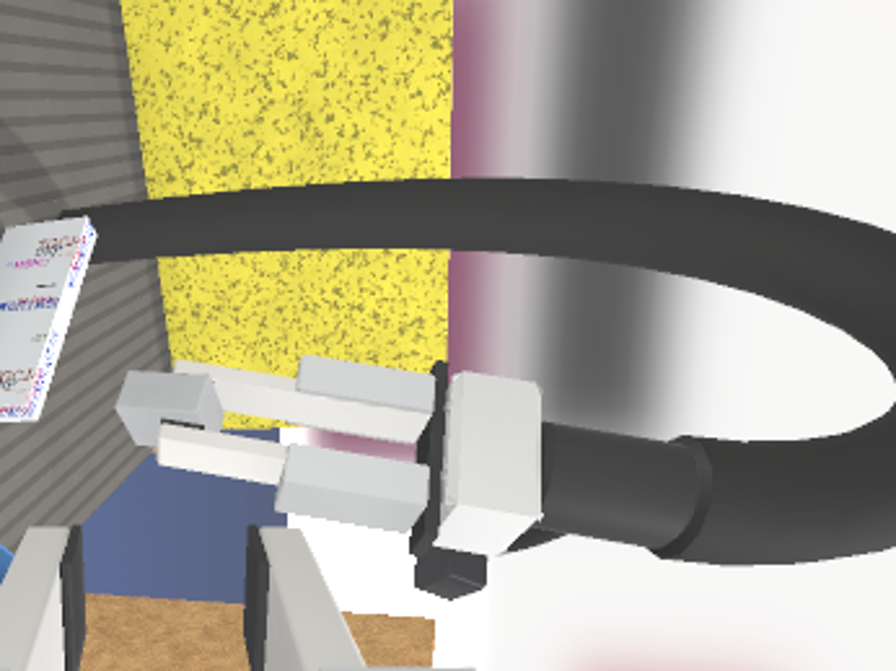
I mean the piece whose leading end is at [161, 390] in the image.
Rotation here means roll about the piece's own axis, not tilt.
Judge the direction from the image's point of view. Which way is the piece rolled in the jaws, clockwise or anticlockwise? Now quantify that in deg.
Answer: Clockwise, 5°
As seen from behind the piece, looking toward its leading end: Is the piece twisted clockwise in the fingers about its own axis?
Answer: No
